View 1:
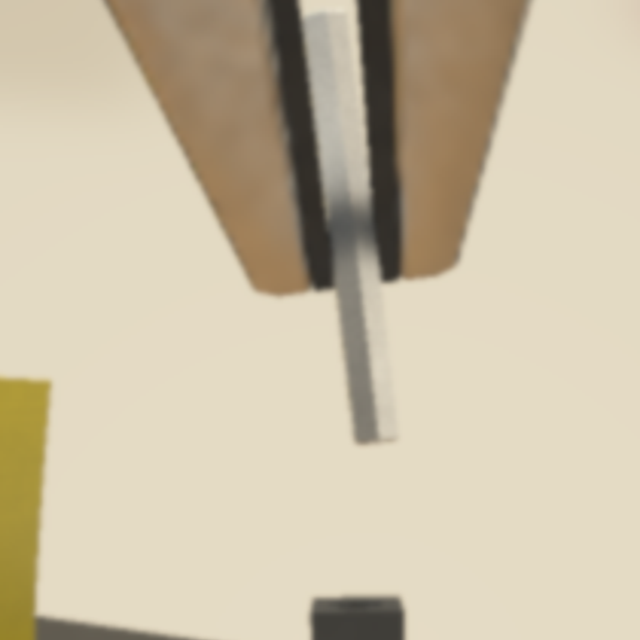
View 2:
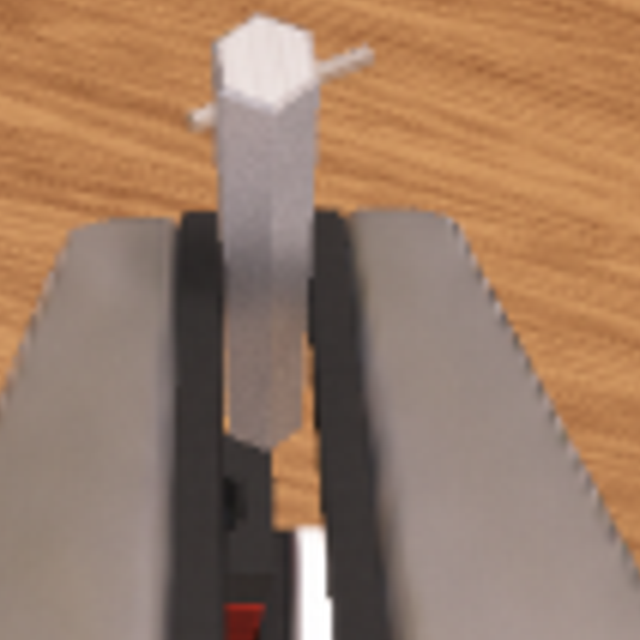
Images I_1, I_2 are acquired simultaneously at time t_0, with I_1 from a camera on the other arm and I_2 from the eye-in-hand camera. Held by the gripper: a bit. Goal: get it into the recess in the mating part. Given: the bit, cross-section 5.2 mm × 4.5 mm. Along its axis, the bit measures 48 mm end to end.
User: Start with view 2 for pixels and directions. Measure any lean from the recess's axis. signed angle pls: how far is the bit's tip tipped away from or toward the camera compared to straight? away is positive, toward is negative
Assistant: +4°

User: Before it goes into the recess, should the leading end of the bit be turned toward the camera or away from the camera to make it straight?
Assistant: toward

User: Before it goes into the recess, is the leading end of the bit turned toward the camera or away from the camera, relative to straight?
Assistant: away

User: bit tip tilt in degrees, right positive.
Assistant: 5

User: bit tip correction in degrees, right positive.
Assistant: -5

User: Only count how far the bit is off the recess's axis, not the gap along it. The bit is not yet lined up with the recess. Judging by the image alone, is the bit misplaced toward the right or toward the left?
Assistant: Toward the right

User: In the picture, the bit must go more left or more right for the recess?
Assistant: More left

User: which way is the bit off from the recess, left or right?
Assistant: right
